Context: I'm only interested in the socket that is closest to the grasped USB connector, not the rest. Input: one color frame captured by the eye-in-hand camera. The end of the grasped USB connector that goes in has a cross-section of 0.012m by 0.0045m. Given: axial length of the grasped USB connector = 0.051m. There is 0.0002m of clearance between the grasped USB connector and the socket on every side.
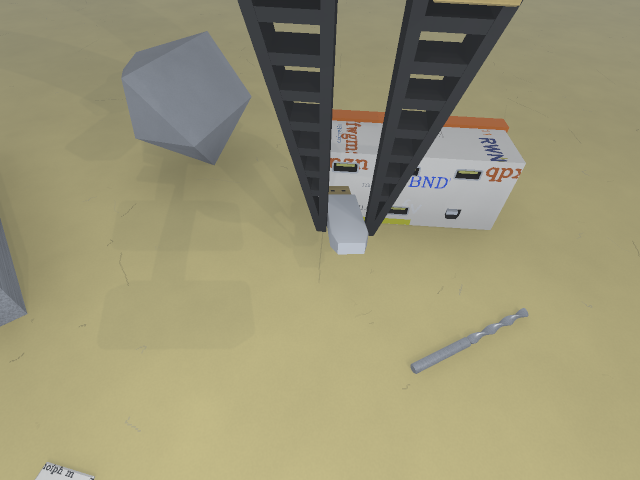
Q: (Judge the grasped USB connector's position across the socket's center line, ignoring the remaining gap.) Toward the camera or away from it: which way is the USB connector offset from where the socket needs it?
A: Away
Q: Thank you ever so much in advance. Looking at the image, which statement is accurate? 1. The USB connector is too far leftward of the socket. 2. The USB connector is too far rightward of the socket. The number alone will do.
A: 1
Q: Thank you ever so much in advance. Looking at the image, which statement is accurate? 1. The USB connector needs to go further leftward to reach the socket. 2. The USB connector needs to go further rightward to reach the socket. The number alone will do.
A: 2
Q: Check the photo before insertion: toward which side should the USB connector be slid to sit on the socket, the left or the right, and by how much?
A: The right, 4.3 mm
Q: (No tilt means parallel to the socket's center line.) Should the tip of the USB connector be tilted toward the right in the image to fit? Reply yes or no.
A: yes
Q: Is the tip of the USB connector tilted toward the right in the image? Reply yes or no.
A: no
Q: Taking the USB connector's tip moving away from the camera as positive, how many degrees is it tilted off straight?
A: 11°
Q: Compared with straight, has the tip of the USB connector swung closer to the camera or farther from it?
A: farther
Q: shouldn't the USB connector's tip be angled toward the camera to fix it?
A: yes
